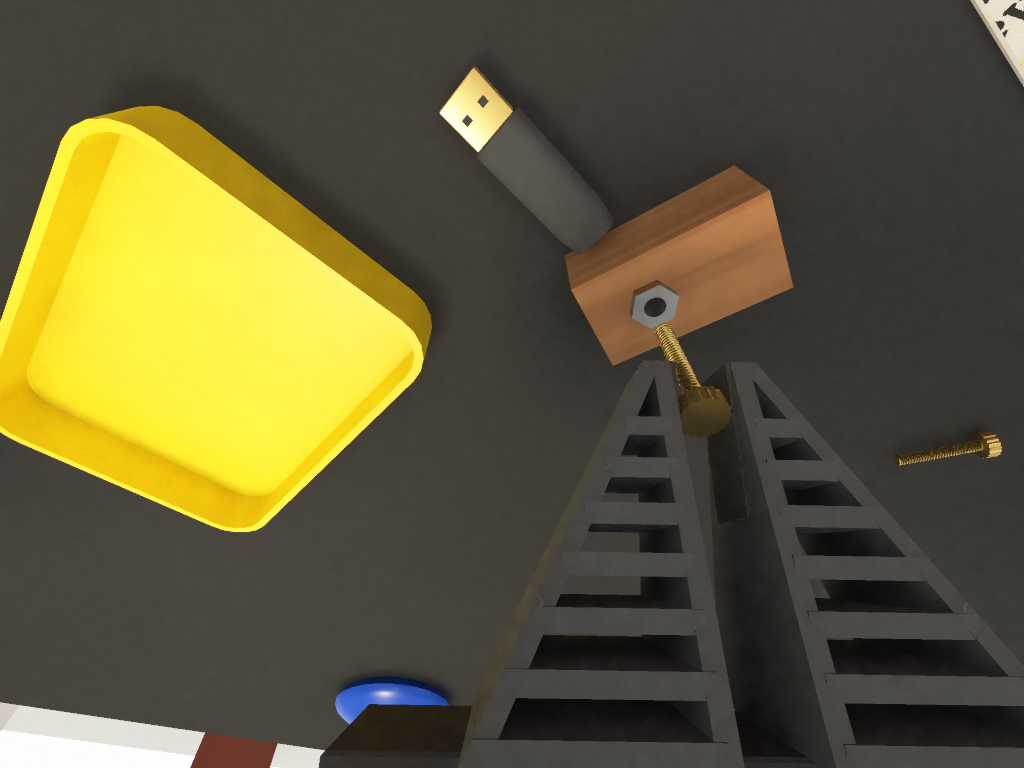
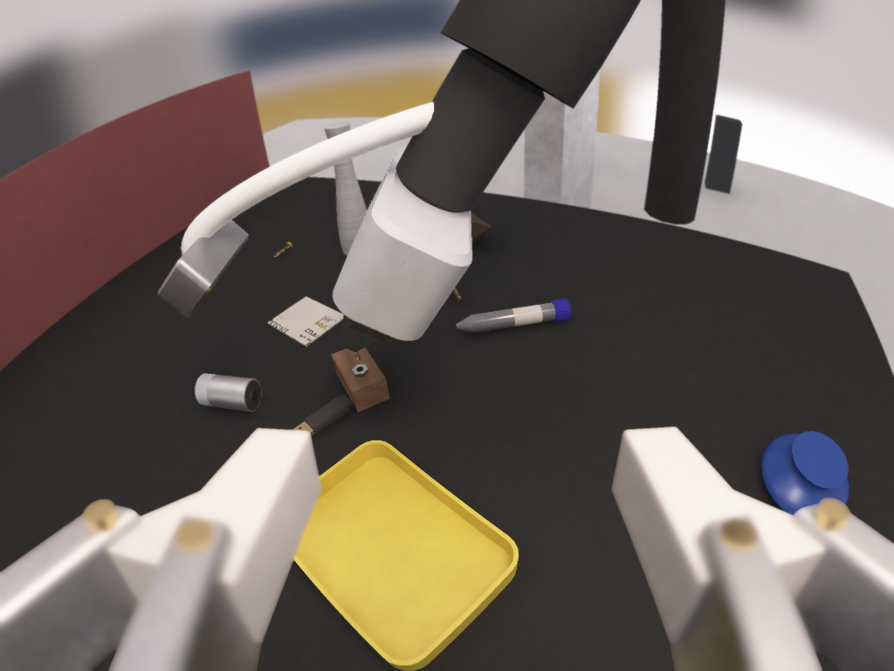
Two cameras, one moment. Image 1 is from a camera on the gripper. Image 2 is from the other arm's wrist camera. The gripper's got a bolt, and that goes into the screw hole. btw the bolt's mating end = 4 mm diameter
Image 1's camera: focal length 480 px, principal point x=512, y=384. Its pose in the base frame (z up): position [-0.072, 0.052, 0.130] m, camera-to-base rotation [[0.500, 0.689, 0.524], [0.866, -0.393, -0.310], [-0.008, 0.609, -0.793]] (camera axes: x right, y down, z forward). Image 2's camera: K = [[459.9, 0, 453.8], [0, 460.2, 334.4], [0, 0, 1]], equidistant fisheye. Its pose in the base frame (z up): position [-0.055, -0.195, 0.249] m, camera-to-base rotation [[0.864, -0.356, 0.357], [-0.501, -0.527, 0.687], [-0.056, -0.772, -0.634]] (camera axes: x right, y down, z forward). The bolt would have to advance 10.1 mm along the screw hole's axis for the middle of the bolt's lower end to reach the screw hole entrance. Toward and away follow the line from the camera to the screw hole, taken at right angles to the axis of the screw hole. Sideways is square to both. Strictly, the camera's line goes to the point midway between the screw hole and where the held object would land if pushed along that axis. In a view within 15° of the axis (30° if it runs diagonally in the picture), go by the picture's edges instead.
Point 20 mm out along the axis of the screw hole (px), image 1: x=676, y=352
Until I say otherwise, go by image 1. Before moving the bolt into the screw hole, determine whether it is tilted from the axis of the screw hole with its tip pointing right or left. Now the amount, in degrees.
0°
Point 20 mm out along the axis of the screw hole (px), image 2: x=354, y=348
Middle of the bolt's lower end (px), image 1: x=663, y=330
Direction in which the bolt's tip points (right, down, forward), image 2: [0.06, 0.77, 0.63]
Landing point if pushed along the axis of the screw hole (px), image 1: x=653, y=309
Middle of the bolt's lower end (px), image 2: x=357, y=359
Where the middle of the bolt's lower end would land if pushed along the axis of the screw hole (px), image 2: x=360, y=369
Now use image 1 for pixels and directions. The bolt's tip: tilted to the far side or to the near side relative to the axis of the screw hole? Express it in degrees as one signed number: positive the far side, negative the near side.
0
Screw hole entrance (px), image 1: x=655, y=307
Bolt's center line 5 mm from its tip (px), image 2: x=356, y=353
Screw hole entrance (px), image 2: x=359, y=369
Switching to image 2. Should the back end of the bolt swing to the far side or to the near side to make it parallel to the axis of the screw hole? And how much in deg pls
0°
